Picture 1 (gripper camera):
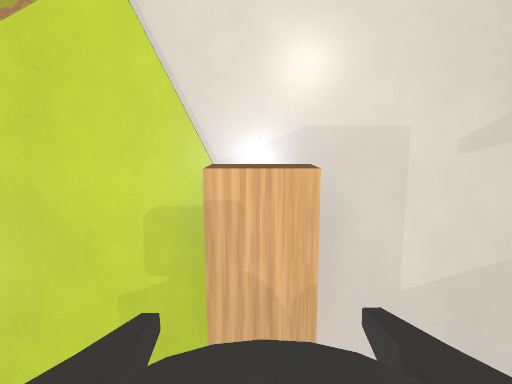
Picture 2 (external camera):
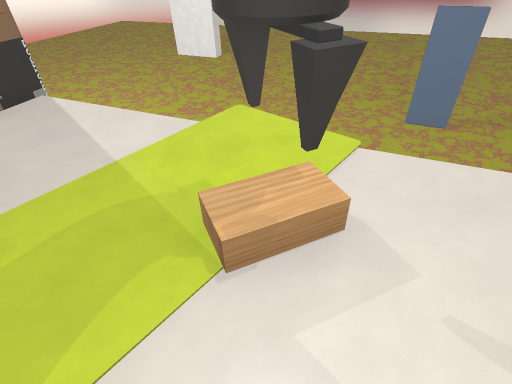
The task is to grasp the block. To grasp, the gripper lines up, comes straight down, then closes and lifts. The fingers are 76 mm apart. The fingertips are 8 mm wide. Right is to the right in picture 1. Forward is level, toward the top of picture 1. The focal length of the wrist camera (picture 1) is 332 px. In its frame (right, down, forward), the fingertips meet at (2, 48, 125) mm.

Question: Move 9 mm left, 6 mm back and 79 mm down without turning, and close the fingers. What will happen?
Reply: A finger hits the block on the way in.

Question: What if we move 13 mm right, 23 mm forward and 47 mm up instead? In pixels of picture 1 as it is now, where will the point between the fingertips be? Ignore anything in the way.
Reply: (323, 332)

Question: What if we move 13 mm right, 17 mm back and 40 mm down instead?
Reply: (286, 309)

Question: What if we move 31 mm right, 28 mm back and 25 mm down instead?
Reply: (326, 344)
